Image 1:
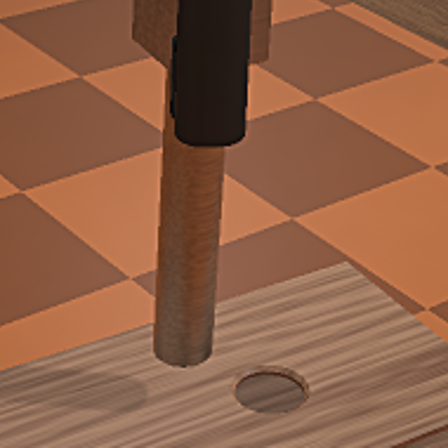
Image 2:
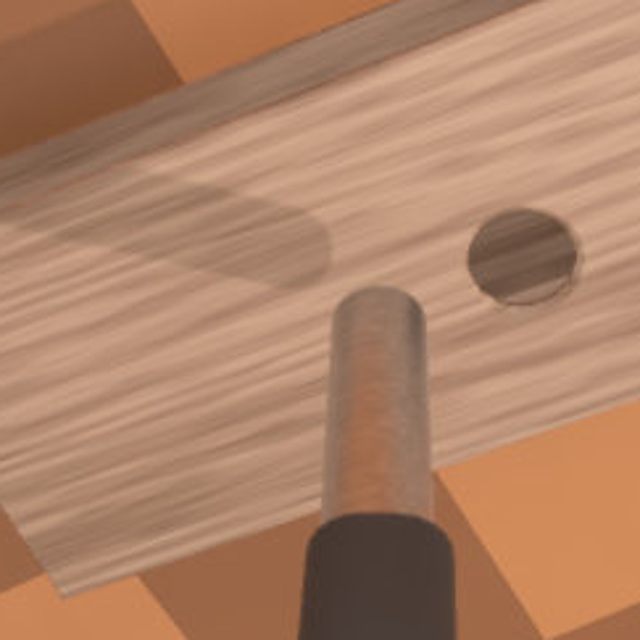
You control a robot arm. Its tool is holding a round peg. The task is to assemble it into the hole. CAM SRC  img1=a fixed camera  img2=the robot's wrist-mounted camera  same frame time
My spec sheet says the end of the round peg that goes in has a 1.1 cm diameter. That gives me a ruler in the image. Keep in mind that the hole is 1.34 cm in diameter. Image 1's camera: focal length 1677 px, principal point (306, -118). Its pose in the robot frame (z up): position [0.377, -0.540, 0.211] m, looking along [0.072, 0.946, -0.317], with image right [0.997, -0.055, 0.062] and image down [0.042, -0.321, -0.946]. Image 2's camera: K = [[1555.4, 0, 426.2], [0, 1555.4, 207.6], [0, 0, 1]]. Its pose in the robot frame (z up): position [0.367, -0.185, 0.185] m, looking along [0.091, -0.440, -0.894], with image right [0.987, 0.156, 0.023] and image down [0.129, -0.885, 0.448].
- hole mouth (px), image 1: (270, 388)
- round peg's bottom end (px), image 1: (182, 347)
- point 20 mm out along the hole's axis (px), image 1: (276, 296)
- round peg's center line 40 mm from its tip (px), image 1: (193, 160)
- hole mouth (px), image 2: (522, 261)
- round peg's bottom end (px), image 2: (379, 325)
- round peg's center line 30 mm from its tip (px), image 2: (377, 501)
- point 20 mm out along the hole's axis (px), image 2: (536, 349)
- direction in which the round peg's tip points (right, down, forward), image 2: [-0.02, -0.51, 0.86]
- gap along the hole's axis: 11.6 mm
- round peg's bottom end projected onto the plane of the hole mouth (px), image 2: (379, 276)
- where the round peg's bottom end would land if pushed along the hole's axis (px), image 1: (180, 401)
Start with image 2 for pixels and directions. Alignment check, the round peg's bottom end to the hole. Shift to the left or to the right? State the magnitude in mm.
right, 17.4 mm
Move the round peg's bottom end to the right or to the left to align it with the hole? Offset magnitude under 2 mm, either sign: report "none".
right
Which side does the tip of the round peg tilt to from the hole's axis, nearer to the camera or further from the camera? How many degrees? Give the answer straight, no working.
nearer, 4°
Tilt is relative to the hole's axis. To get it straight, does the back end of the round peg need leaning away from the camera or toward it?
Toward the camera
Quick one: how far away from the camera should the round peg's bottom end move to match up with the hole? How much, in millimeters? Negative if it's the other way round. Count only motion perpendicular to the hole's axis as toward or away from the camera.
-0.4
